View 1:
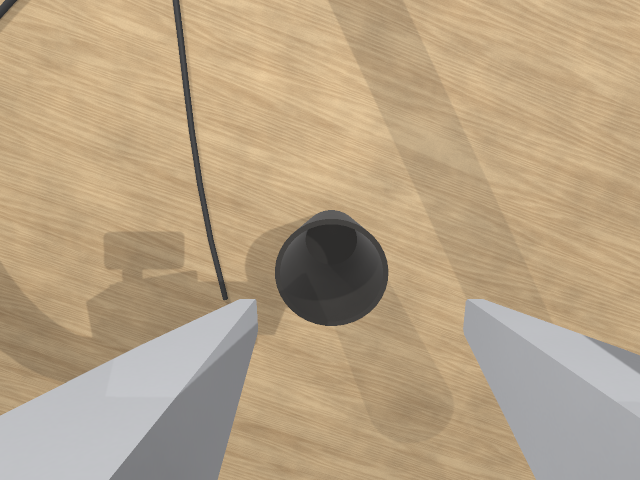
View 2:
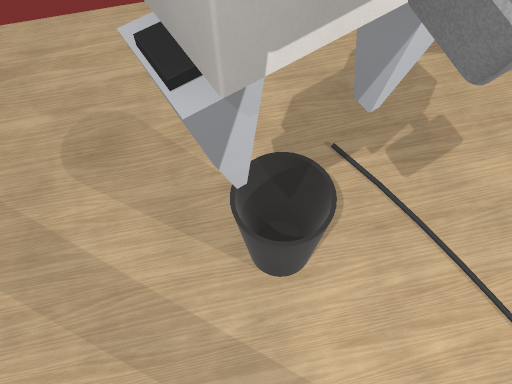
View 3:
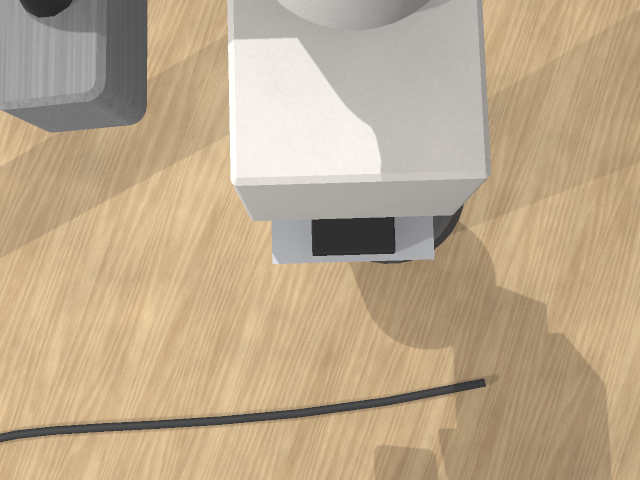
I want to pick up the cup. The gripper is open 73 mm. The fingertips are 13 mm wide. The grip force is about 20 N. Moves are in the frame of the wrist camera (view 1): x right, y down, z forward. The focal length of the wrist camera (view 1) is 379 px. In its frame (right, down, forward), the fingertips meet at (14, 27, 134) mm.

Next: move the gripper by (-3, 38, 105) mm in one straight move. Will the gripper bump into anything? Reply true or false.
false
